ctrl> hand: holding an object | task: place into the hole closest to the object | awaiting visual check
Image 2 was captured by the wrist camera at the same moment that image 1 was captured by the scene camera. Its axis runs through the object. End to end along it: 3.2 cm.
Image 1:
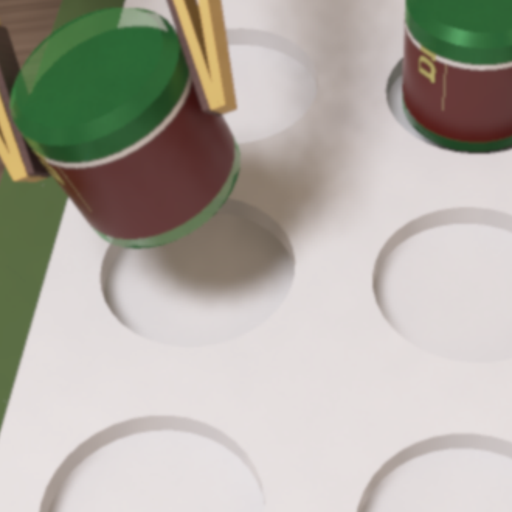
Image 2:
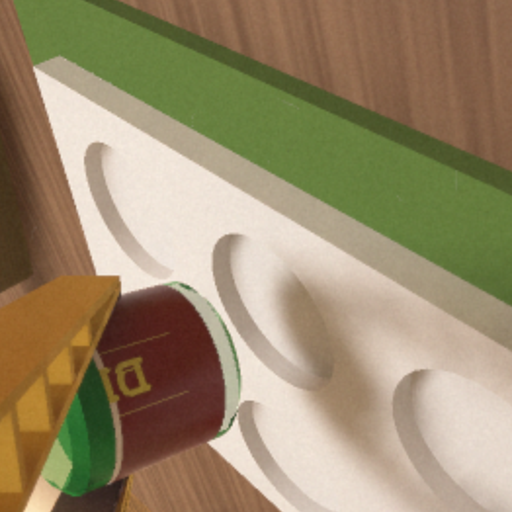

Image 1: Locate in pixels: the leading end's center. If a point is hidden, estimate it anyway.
(166, 186)
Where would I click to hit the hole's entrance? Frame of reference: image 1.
(197, 267)
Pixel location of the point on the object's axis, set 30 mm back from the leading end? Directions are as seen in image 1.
(92, 72)
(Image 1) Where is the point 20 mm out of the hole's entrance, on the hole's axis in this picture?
(186, 195)
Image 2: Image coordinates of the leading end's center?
(199, 357)
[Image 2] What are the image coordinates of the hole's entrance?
(269, 314)
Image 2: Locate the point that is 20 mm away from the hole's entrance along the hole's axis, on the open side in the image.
(191, 367)
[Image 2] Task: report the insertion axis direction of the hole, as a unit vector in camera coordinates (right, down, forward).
[0.73, -0.49, 0.47]
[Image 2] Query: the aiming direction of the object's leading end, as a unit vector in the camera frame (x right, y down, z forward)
[0.77, -0.23, 0.60]
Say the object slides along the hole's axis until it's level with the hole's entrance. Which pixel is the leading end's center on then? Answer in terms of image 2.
(275, 305)
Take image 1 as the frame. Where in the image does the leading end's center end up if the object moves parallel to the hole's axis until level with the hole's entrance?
(178, 256)
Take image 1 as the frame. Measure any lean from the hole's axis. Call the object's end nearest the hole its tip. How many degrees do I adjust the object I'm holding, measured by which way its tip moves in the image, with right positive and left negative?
-17°
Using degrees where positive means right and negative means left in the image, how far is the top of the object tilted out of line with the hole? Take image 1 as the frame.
-17°
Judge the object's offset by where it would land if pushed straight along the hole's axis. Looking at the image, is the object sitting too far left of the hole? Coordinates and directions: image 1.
Yes
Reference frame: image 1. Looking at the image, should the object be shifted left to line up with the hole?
No
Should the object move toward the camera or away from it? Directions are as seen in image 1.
toward
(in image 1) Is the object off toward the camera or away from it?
away
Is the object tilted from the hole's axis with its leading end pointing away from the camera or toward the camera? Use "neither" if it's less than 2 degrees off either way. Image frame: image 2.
away
